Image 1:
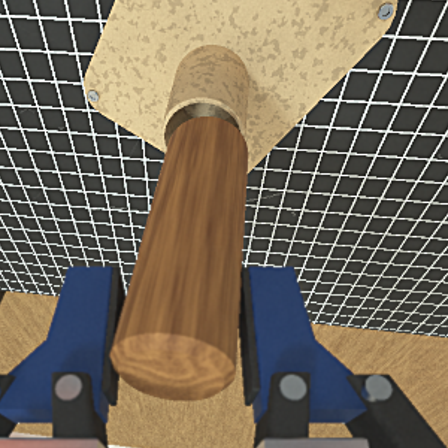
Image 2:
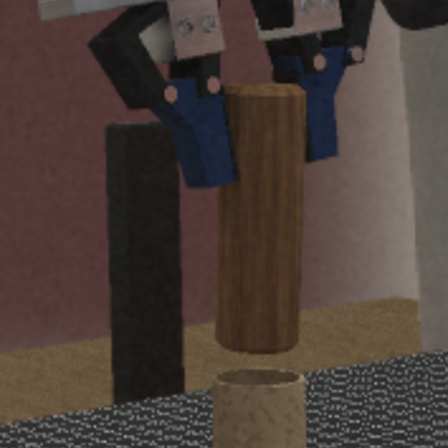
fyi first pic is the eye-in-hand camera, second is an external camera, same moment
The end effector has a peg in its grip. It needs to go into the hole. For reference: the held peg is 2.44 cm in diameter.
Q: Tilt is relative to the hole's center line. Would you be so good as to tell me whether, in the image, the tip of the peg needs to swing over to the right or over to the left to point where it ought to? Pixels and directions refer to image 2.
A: It needs to swing 3° over to the right.

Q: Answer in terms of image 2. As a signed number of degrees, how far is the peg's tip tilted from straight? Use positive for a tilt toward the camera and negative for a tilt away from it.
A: -3°

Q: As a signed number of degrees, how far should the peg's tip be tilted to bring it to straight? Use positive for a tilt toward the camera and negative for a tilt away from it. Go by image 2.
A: +3°

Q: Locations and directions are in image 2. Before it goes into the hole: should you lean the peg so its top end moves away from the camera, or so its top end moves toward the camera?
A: away

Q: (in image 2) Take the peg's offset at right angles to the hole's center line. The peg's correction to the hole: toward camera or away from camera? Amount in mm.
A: Away from camera, 3.6 mm.

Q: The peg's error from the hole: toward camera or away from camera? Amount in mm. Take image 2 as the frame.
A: Toward camera, 3.6 mm.
